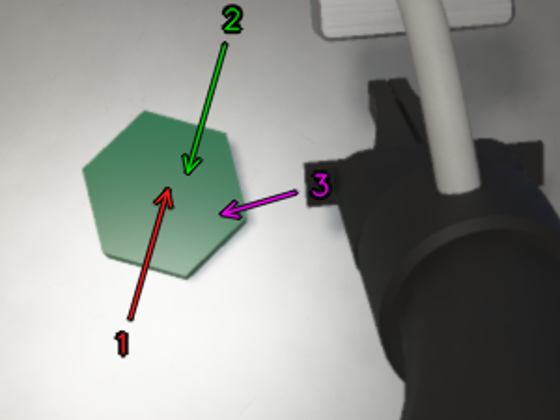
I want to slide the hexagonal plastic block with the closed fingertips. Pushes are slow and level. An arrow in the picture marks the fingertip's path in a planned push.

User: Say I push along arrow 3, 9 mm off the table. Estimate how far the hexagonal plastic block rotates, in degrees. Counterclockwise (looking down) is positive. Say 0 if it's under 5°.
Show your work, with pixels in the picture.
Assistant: The push goes from (295, 192) to (222, 213).
In the picture, it goes mostly left.
The center of mass is at (166, 196).
The push's line passes below the center of mass.
Pushing left, below the center of mass, turns it clockwise.
Answer: -14
